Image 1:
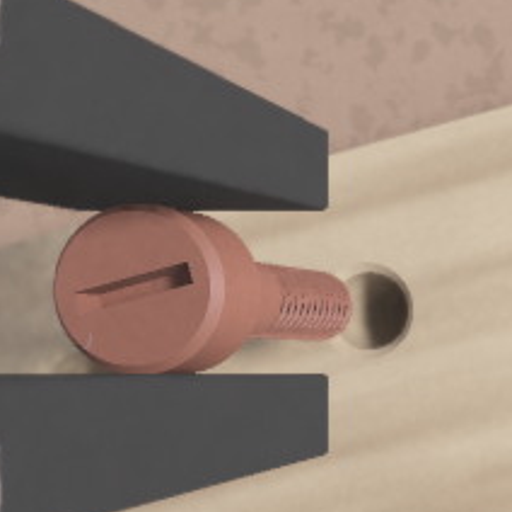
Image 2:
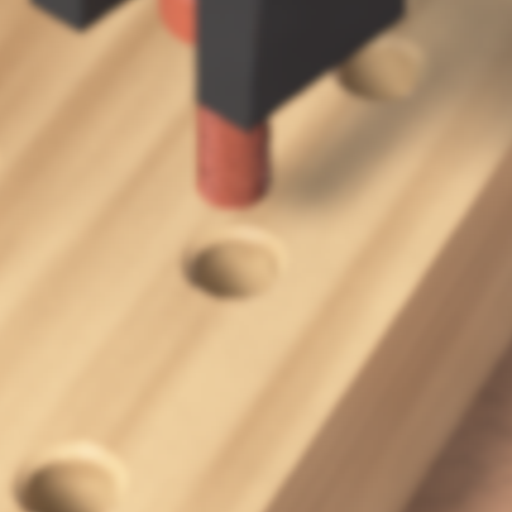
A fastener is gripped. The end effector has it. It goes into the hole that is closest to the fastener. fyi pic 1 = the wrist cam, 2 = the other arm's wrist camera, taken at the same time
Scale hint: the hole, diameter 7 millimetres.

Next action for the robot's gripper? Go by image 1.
It's lined up and straight, so guide it straight in.
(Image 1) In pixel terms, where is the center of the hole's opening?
x=365, y=310
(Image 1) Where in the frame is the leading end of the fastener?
x=319, y=306
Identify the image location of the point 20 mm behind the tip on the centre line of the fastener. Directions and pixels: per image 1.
x=170, y=291
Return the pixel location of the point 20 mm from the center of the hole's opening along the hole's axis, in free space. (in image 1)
x=237, y=298
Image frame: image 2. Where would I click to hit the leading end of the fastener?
x=234, y=187
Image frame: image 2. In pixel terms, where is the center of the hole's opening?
x=234, y=262
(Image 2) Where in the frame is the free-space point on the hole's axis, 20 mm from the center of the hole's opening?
x=234, y=75
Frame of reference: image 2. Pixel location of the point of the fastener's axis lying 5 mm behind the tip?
x=234, y=141
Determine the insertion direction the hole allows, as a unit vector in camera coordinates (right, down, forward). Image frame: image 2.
[-0.09, 0.79, 0.60]
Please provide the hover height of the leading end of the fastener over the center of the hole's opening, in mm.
8.2 mm
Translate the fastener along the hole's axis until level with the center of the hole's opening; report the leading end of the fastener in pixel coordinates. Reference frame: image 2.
x=234, y=262
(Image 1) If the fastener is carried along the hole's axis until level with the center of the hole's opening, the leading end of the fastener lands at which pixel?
x=365, y=310
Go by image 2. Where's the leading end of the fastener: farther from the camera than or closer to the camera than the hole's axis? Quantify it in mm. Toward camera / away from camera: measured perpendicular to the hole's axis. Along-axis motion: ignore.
0.0 mm
